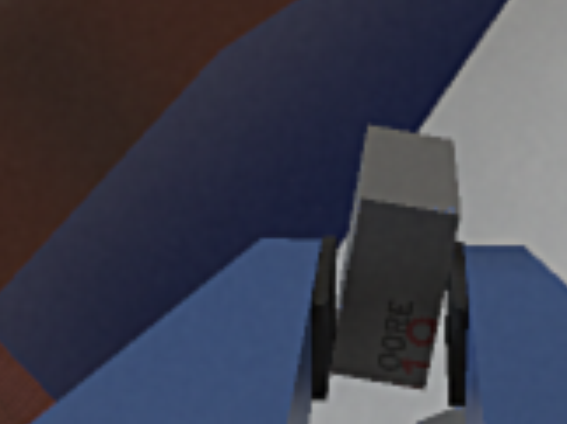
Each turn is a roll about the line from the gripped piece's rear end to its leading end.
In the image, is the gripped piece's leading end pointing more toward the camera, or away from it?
Away

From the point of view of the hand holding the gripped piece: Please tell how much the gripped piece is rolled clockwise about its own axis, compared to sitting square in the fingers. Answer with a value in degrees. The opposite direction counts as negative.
9

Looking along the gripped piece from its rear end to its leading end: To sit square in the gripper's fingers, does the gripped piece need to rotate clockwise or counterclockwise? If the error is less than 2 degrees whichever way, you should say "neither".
Counterclockwise
